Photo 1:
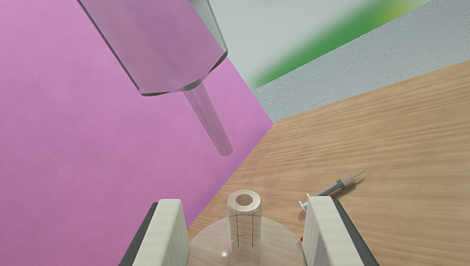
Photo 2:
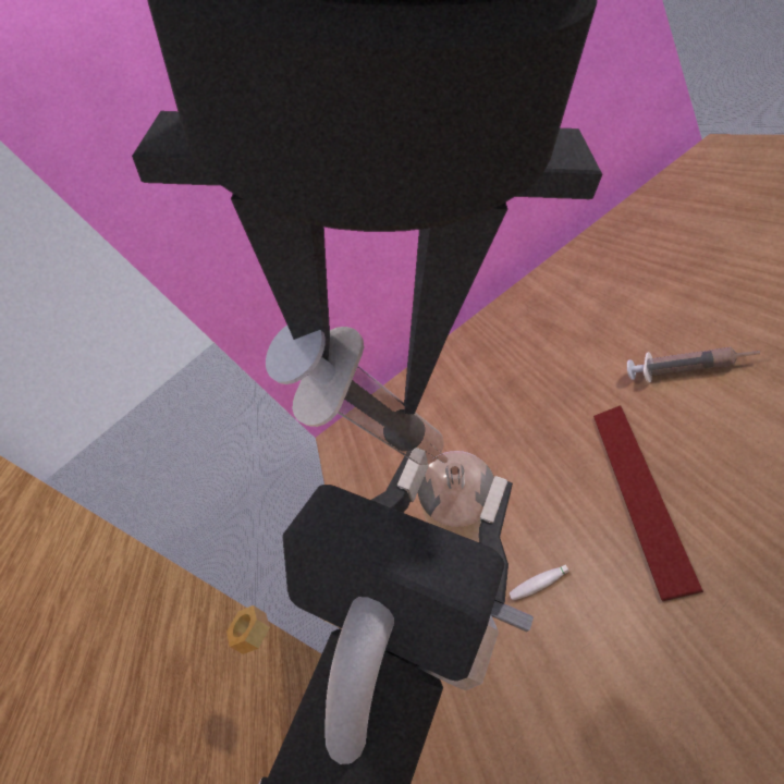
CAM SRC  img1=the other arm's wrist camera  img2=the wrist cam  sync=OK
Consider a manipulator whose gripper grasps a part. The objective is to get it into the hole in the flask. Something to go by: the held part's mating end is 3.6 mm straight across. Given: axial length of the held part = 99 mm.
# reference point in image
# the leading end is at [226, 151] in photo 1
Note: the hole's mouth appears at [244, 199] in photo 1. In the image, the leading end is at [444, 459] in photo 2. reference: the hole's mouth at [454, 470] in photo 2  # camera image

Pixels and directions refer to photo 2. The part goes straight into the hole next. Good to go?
No. Tilt the part's tail end 21.0° right, pivoting on its leading end. Shift the part 3.7 mm right. Then guide it straight in.
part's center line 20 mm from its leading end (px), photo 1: [178, 59]
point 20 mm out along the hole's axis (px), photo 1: [242, 121]
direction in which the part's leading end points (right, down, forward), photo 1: [0.35, 0.75, 0.56]
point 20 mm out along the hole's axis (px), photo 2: [453, 453]
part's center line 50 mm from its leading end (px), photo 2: [385, 416]
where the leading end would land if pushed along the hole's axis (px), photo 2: [446, 471]
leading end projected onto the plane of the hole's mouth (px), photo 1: [229, 205]
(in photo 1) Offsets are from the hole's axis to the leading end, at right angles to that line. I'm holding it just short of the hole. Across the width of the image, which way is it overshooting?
To the left.
